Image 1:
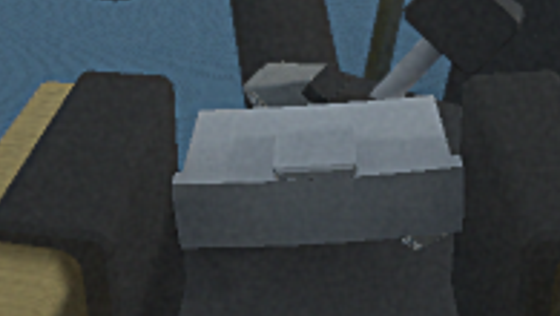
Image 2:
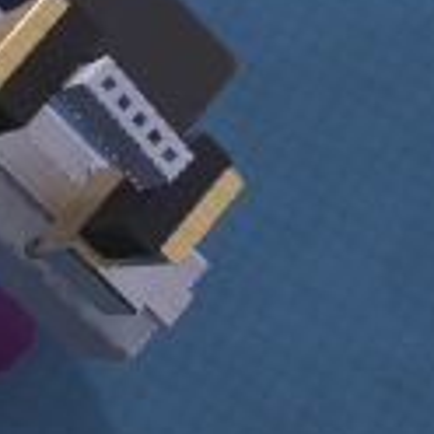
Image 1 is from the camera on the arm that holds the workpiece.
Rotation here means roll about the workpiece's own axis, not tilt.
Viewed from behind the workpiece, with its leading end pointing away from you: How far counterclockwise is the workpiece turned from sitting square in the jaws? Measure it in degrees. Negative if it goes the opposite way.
4
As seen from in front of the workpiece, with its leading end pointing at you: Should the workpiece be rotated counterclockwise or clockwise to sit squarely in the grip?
Counterclockwise
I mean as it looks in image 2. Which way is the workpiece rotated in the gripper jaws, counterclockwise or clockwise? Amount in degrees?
4 deg clockwise
